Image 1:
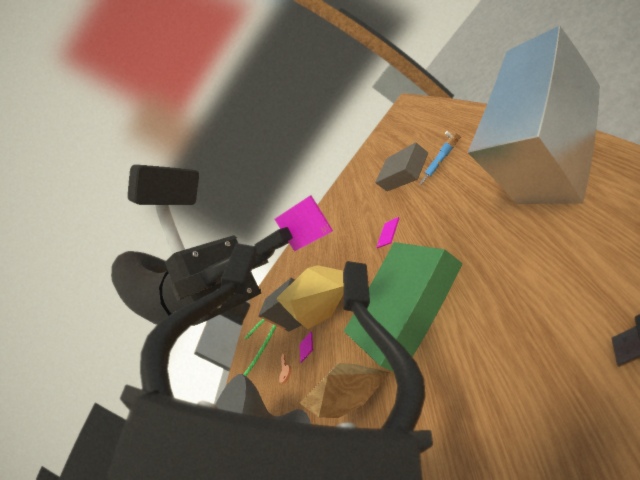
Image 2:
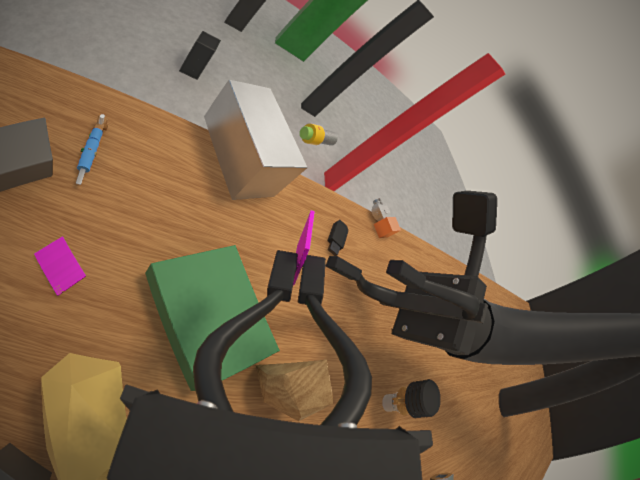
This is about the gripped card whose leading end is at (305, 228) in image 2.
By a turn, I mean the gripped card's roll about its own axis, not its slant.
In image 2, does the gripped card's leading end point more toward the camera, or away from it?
Away
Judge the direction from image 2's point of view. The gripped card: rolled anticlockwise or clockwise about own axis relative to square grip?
Clockwise
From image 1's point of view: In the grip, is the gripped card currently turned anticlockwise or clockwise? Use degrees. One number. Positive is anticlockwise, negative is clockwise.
10
